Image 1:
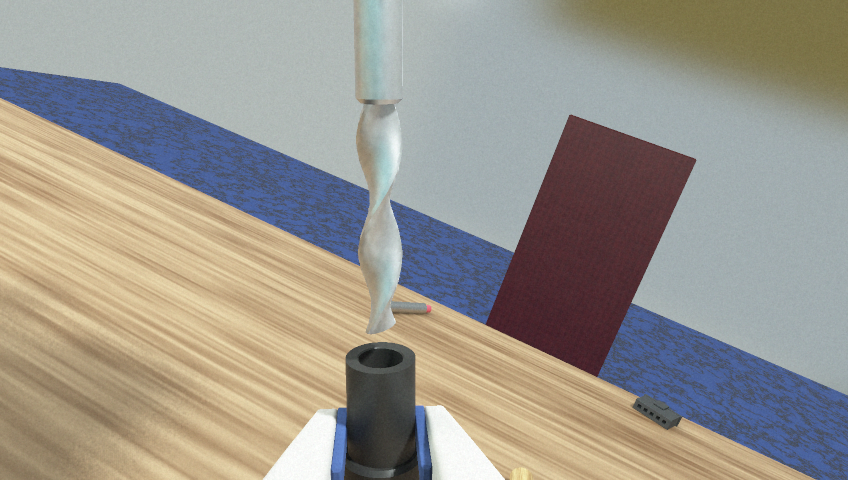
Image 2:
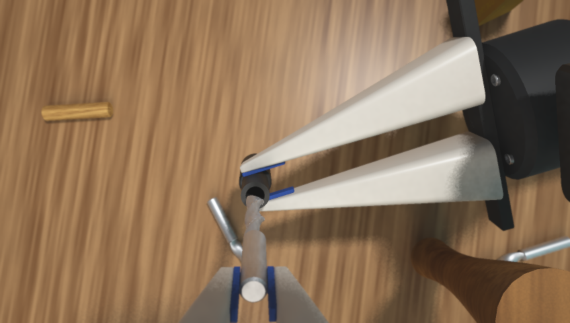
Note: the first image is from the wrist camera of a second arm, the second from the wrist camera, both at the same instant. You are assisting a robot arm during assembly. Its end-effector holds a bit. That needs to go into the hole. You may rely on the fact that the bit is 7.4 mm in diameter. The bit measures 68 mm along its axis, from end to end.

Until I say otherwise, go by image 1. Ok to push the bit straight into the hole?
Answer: Yes. It's lined up and straight, so guide it straight in.
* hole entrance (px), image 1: (380, 357)
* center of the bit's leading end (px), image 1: (380, 326)
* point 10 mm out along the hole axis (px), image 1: (380, 303)
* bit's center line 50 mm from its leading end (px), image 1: (378, 18)
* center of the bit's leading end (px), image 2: (255, 200)
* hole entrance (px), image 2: (255, 195)
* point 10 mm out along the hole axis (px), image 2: (255, 203)
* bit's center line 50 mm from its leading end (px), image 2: (254, 257)
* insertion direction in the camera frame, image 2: [-0.07, -0.25, 0.97]
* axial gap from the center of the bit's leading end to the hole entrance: 6 mm
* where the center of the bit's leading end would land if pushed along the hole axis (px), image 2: (255, 195)
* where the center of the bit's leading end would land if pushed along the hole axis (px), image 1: (381, 357)
